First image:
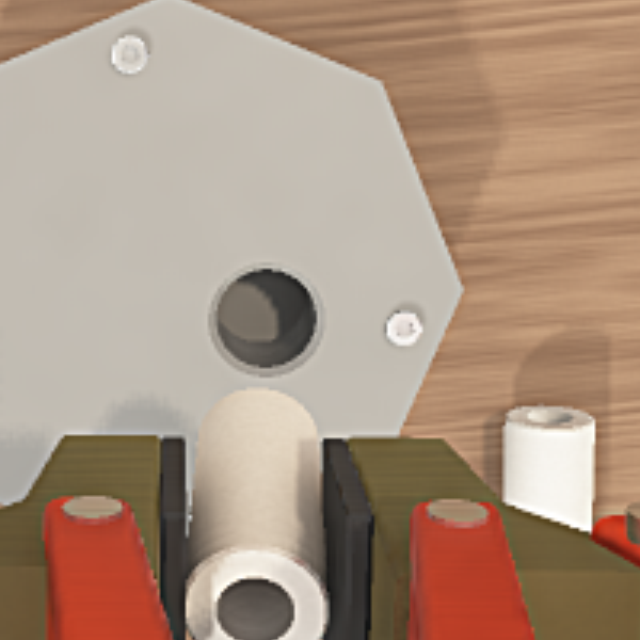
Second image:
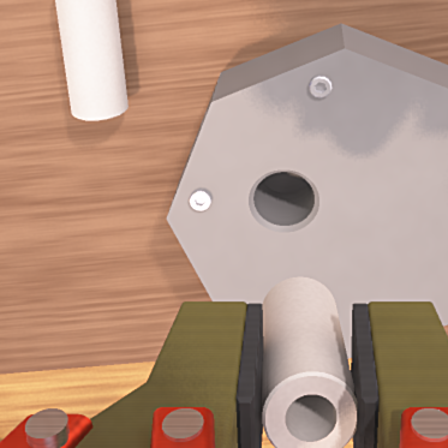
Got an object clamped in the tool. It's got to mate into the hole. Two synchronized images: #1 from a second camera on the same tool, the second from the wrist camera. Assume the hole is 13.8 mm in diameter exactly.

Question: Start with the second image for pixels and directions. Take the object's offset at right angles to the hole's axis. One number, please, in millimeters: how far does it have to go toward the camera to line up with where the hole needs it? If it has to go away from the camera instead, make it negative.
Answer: -3.7 mm
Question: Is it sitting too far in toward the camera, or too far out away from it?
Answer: Too far in toward the camera
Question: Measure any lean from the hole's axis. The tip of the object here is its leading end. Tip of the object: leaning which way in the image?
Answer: Left
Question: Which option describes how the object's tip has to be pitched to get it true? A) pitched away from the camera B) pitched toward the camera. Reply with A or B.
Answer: B
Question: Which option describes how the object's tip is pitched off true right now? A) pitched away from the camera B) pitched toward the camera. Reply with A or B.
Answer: A
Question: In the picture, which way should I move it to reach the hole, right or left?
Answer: left
